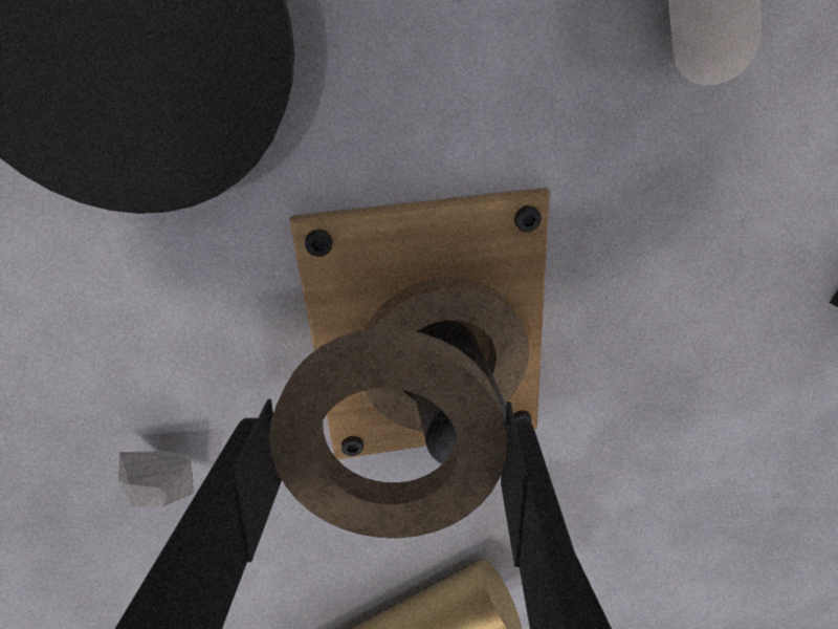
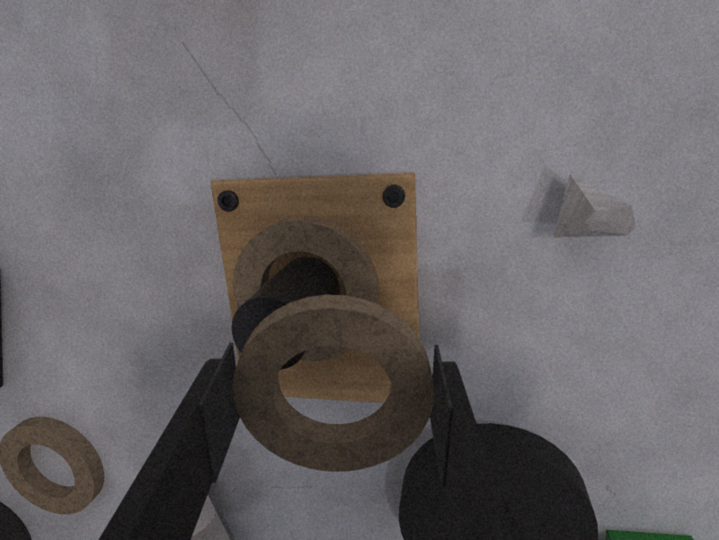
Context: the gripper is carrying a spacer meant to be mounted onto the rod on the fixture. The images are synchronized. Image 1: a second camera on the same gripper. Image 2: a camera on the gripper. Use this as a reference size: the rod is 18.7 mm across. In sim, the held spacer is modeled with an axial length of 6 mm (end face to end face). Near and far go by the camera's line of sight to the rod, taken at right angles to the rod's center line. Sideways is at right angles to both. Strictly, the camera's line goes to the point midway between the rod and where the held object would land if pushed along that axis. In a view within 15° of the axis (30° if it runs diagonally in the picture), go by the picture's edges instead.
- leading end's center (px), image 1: (390, 429)
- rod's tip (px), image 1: (470, 434)
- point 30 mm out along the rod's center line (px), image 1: (513, 561)
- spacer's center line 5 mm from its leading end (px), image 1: (388, 445)
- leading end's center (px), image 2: (335, 379)
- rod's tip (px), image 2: (268, 334)
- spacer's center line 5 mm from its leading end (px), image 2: (333, 393)
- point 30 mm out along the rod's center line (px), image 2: (204, 411)
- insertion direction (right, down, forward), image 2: [0.19, -0.31, 0.93]
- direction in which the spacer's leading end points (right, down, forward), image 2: [0.02, -0.40, 0.91]
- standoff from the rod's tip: 4 mm
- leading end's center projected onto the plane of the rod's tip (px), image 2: (339, 369)
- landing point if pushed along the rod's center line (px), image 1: (388, 415)
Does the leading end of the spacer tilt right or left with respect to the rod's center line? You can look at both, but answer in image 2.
left
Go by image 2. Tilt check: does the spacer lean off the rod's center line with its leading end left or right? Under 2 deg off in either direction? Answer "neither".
left
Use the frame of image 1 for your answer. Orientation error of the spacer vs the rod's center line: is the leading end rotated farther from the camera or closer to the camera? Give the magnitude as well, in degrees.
farther, 7 deg
